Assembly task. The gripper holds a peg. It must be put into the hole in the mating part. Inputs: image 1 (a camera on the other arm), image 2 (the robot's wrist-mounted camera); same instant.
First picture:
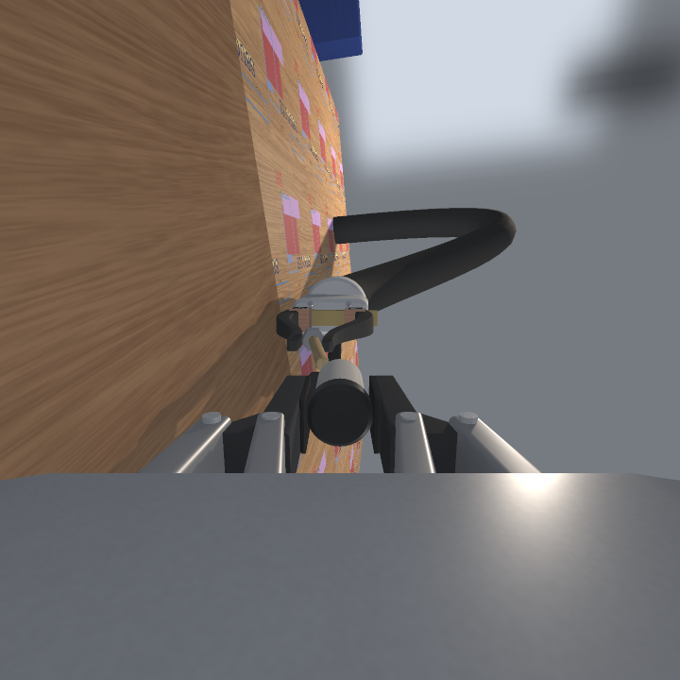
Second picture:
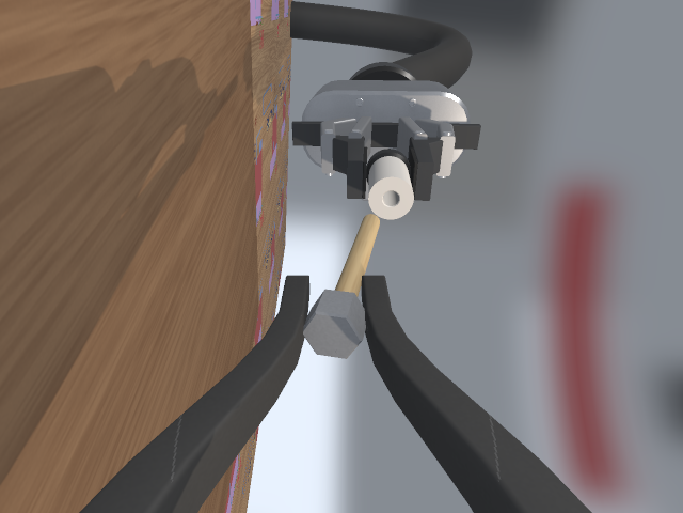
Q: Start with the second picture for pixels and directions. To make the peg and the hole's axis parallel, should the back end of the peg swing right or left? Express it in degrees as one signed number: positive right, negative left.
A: 8
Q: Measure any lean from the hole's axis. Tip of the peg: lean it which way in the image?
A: Left
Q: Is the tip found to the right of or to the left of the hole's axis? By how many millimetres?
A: left, 8.3 mm
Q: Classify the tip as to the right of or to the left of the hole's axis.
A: left
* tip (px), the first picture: [323, 364]
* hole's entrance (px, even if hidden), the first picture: [339, 380]
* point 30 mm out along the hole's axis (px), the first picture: [339, 362]
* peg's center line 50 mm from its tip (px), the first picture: [315, 343]
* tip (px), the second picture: [371, 221]
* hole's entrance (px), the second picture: [391, 198]
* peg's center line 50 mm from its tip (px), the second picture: [346, 292]
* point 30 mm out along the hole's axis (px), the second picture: [394, 229]
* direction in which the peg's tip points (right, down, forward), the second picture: [0.21, -0.47, 0.86]
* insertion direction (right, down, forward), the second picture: [0.08, -0.48, 0.87]
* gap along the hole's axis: 20.8 mm
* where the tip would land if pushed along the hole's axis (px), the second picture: [371, 201]
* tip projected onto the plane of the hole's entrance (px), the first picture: [320, 377]
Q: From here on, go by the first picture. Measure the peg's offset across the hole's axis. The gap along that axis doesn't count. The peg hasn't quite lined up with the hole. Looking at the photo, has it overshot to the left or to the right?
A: It has overshot to the left.
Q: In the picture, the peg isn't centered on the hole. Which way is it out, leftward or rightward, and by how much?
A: Leftward, 8.3 mm
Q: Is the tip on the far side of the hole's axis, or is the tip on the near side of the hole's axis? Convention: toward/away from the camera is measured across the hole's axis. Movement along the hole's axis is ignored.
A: near side
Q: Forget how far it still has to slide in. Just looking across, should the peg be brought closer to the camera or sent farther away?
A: farther away
